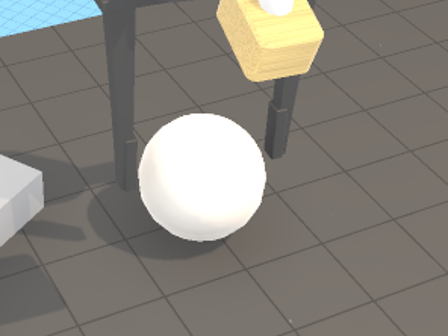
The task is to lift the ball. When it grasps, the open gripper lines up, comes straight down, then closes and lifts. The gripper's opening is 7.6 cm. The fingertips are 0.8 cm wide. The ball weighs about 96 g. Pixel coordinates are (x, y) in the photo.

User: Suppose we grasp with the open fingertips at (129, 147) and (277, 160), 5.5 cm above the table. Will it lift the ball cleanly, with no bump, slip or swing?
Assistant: No.
